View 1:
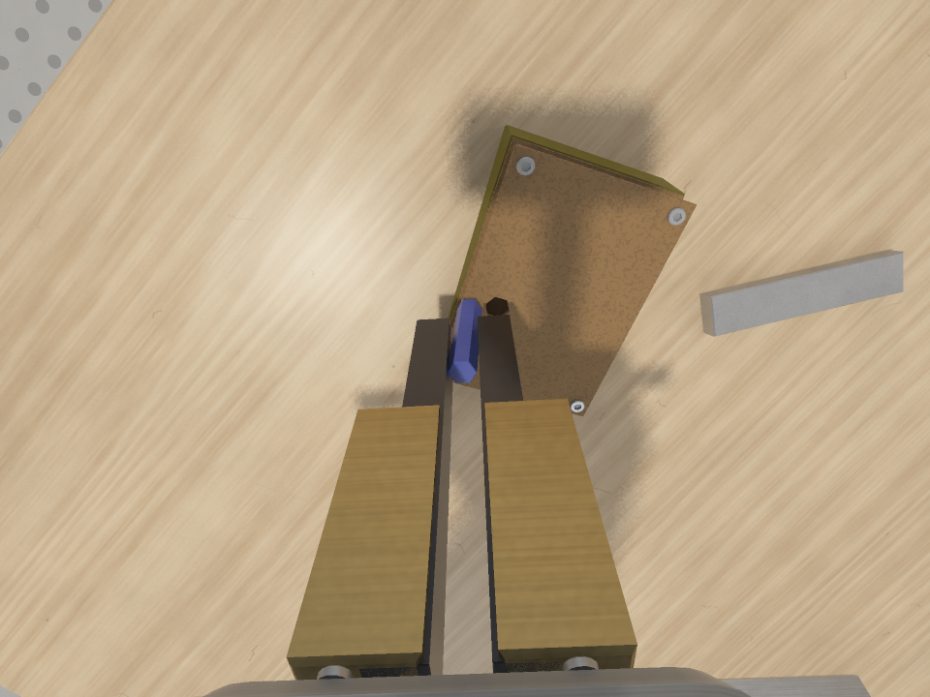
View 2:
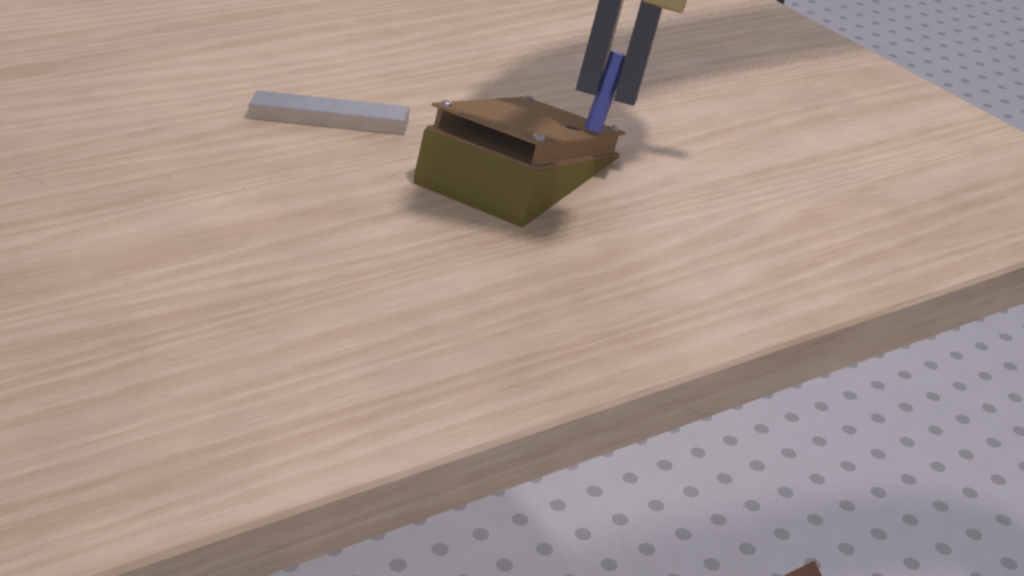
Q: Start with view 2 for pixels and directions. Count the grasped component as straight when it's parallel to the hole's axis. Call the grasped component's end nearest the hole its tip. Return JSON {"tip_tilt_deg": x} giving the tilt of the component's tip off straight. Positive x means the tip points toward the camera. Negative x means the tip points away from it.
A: {"tip_tilt_deg": 2}
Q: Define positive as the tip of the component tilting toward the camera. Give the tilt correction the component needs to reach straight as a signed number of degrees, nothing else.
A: -2
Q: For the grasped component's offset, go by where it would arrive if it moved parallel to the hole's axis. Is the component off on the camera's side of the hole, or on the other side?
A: the camera's side
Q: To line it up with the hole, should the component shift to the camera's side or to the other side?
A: the other side
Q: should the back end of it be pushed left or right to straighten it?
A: left
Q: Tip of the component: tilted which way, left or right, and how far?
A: 4° to the left
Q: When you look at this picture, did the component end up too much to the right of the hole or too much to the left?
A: right
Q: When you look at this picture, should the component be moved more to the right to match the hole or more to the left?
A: left
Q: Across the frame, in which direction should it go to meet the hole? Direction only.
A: left
